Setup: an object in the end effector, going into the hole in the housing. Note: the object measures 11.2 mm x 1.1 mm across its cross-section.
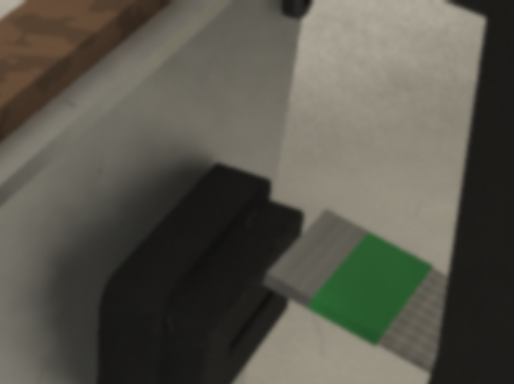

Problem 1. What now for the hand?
Tilt the object's tail end 8.9° up in the image and 3.4° toward the camera, pivoting on its tip. Roll it 2.2° counterclockwise, as seen from its tail end. Shift the object 7.4 mm down in the image and 25.6 mm away from the camera. Then guide it straight in.
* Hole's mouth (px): x=253, y=319
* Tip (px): x=295, y=245
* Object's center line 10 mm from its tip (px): x=405, y=304
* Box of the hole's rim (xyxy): [229, 283, 276, 356]
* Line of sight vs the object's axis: 79.3°
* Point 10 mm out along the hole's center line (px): x=342, y=351
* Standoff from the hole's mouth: 7.8 mm
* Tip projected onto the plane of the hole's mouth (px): x=208, y=215
